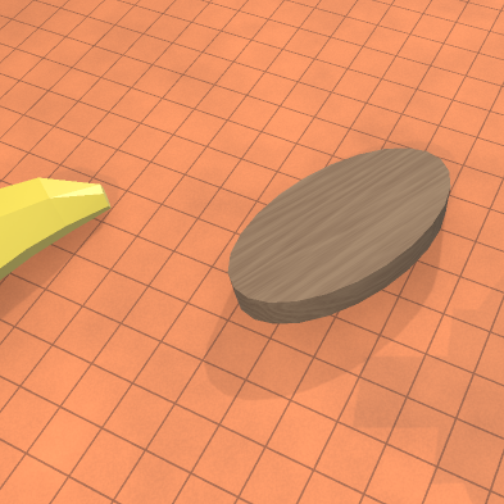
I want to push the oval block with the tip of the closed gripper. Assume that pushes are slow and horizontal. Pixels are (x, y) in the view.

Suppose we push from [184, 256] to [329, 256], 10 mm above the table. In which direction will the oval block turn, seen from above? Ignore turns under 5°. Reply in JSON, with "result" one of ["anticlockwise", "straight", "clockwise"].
{"result": "anticlockwise"}

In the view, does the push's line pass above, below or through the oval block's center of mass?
Below it

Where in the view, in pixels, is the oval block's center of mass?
[344, 231]

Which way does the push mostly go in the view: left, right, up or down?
right
